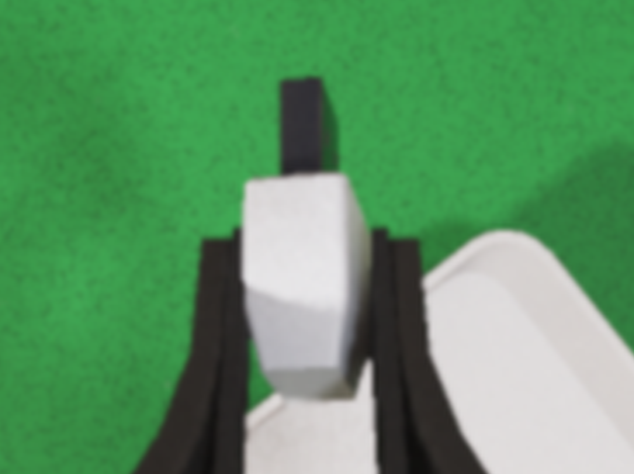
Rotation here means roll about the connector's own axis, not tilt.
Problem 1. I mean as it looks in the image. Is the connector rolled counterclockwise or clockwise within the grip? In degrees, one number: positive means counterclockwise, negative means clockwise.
10
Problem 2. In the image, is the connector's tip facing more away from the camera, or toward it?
Away
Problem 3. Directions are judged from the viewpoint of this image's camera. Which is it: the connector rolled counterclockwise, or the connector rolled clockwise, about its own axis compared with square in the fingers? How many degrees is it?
Counterclockwise, 10°
